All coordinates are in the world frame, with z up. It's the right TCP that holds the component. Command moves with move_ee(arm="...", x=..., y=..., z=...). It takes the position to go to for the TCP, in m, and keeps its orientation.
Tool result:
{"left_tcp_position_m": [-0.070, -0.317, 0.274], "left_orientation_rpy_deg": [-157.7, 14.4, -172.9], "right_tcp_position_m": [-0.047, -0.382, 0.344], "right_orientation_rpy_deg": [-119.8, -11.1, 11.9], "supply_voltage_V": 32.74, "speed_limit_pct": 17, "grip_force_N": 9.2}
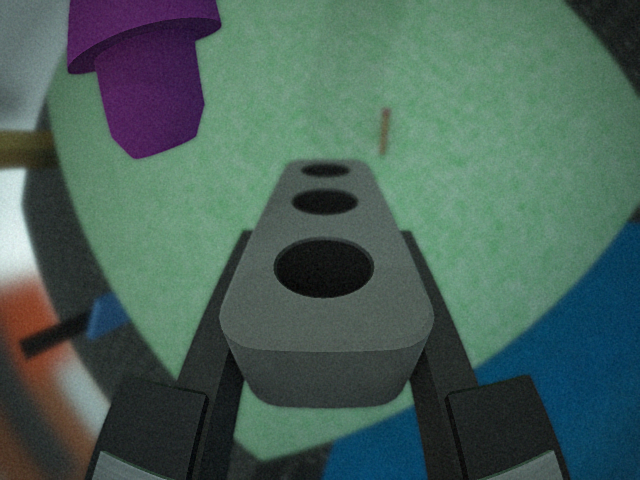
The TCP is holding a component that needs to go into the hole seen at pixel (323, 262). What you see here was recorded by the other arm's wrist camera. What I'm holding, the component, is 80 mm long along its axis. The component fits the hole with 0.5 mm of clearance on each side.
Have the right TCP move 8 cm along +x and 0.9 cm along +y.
move_ee(arm="right", x=0.033, y=-0.373, z=0.344)
